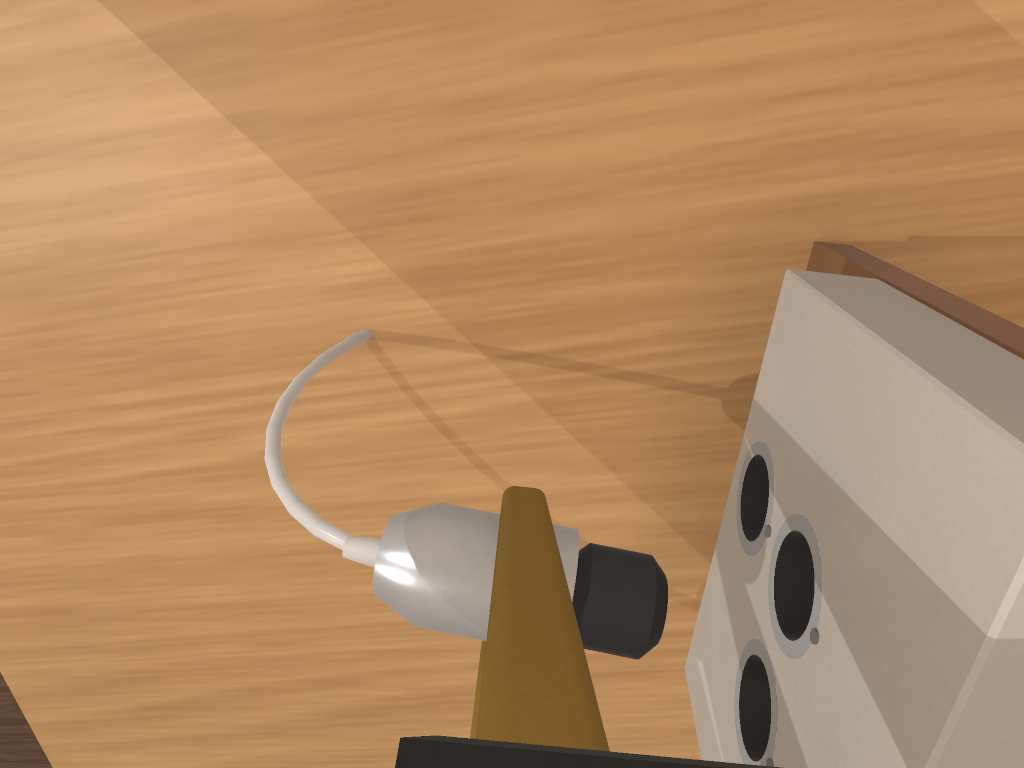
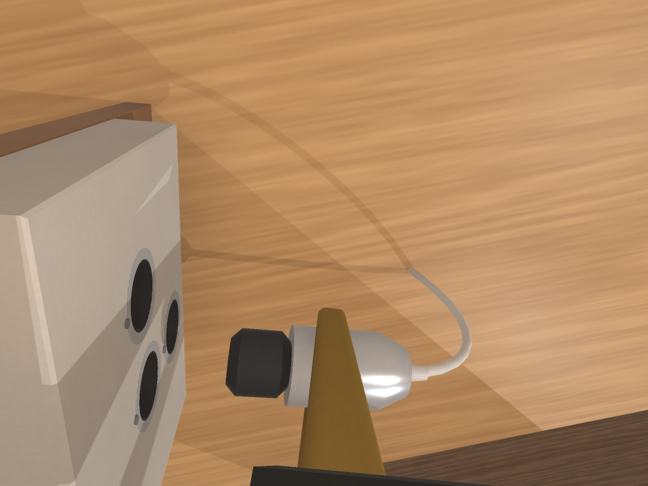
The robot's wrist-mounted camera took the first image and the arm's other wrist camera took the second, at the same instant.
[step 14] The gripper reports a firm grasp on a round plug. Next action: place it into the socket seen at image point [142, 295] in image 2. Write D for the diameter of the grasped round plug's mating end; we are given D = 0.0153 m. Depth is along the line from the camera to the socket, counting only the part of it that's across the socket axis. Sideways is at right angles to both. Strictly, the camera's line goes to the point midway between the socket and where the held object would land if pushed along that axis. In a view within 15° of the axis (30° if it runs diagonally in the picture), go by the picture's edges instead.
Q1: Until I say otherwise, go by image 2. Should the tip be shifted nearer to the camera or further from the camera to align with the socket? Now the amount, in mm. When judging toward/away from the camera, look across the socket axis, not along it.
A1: 9 mm nearer
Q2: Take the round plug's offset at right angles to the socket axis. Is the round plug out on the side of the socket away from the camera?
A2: Yes
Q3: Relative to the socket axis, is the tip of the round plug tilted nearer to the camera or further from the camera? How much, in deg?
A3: 2° nearer
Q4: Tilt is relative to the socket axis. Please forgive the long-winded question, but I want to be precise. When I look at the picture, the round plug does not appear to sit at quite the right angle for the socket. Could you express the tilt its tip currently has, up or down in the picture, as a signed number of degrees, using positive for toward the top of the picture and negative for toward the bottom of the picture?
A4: +3°
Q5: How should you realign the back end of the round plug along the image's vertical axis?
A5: Tilt it up
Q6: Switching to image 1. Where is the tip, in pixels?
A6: (658, 608)
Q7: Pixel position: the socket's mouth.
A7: (754, 706)
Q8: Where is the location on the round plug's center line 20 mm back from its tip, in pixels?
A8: (528, 582)
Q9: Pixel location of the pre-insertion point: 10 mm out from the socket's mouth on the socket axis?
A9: (691, 696)
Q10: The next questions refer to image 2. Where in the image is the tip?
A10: (228, 360)
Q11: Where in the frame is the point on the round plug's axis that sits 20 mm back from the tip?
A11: (313, 366)
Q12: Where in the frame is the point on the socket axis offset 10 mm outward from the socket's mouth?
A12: (190, 297)
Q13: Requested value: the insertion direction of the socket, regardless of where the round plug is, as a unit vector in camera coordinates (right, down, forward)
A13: [-0.99, -0.05, -0.13]
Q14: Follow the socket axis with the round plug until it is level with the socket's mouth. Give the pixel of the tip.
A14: (146, 359)
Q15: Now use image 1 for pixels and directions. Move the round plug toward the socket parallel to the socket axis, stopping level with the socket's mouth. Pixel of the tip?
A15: (780, 626)
